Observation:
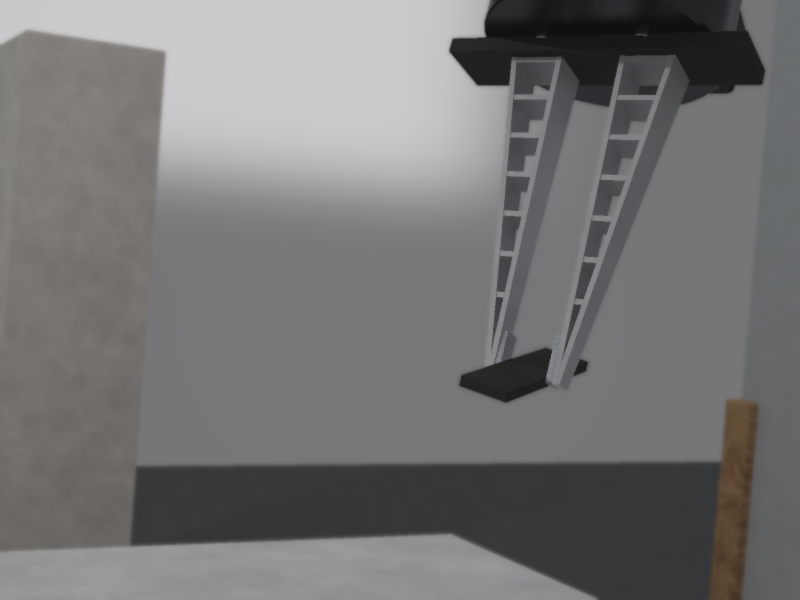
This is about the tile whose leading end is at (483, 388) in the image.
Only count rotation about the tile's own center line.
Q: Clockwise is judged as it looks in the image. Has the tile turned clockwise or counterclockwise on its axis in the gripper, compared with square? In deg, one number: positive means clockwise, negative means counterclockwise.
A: 12

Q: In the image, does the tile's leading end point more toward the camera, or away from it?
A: Toward
